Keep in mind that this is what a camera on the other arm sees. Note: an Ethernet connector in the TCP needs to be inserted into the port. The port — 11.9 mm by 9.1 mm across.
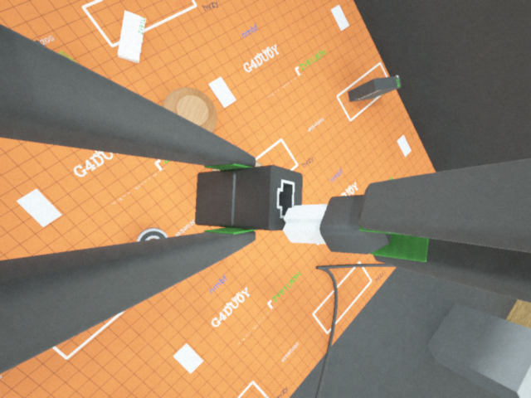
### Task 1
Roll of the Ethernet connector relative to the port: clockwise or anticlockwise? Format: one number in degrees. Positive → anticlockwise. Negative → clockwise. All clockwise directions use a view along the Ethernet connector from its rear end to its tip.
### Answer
-40

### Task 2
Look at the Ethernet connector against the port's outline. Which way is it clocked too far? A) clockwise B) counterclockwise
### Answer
A

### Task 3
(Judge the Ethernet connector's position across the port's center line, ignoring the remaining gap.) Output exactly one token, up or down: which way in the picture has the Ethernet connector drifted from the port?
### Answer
down

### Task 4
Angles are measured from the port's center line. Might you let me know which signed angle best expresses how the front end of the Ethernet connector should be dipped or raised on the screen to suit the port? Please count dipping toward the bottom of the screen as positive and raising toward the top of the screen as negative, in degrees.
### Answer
-3°

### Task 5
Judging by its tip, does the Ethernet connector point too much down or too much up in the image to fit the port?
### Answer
down
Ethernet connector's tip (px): (292, 223)
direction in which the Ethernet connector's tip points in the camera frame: [-0.79, 0.05, 0.61]
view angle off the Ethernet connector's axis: 58 deg
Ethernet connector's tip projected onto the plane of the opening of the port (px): (287, 223)
